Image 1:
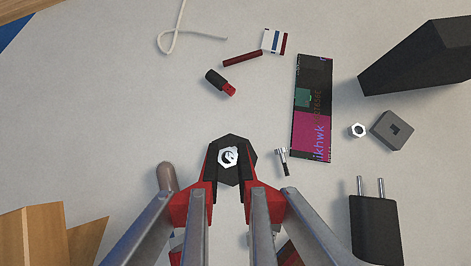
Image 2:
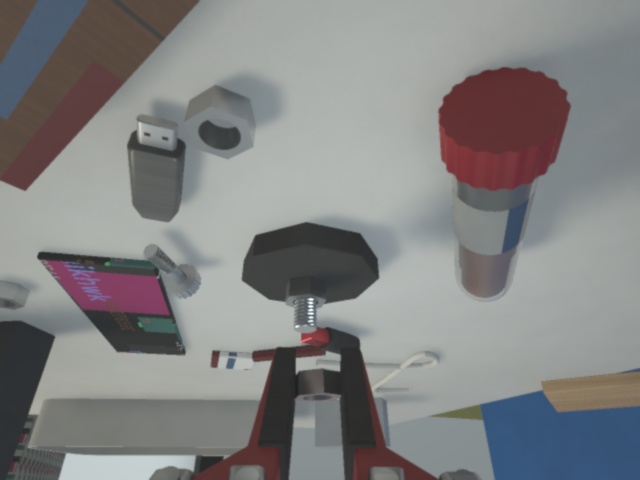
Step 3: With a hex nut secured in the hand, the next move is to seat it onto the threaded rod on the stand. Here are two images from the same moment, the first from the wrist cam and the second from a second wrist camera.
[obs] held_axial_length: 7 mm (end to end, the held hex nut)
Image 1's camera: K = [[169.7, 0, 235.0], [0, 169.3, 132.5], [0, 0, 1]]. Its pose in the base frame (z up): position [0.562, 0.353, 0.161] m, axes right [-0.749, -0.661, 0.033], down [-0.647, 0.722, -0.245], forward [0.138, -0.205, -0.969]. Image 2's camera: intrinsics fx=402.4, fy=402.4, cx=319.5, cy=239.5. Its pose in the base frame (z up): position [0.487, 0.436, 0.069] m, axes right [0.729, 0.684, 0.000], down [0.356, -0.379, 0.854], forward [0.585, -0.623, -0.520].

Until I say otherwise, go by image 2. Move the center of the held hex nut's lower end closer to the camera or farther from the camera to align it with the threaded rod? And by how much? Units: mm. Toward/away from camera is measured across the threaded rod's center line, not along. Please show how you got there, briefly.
Leading end at (317, 373), threaded rod at (305, 329)
Gap along the axis ≈ 15.7 mm
Pushed straight on, it lands at (317, 323)
Its miss has a component of 6.1 px closer to the camera
Scale that way ≈ 1.03 px/mm
Offset = 6.1 / 1.03 = 5.9 mm
Answer: Farther, 5.9 mm

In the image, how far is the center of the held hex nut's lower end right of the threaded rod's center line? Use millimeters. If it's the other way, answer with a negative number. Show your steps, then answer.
Leading end at (317, 373), threaded rod at (305, 329)
Gap along the axis ≈ 15.7 mm
Pushed straight on, it lands at (317, 323)
Its miss has a component of 12.2 px right
Scale that way ≈ 3.07 px/mm
Offset = 12.2 / 3.07 = 4.0 mm
Answer: 4.0

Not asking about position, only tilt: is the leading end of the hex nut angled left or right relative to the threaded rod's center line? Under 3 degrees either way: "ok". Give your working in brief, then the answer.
Leading end at (317, 373)
10 mm back along its center line: (318, 409)
If it were straight, that would be at (317, 409)
The difference has a component of 1.4 px right
At about 3.49 px/mm, that's 1.4 / 3.49 = 0.4 mm
Its rear end leans asin(0.4 / 10) = 2° that way, so its leading end points left
Answer: ok

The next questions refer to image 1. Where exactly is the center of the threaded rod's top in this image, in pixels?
(233, 152)

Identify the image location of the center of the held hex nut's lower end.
(228, 158)

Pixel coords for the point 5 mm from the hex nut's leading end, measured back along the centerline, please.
(227, 157)

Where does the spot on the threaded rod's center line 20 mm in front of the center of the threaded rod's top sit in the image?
(233, 149)

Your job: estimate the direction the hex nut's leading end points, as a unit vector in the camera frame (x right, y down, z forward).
[0.01, 0.25, 0.97]

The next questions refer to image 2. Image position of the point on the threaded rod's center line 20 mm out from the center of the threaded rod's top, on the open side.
(303, 392)

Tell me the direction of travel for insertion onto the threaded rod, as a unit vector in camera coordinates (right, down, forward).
[0.00, -0.85, 0.52]

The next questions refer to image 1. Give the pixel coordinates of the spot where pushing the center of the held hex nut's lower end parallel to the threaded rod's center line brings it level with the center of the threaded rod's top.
(228, 160)

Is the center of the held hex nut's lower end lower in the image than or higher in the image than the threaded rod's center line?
Lower

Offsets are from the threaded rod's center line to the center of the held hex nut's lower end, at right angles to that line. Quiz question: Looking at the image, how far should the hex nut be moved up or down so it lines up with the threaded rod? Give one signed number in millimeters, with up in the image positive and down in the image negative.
+5.9 mm

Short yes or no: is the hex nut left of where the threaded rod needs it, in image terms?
Yes
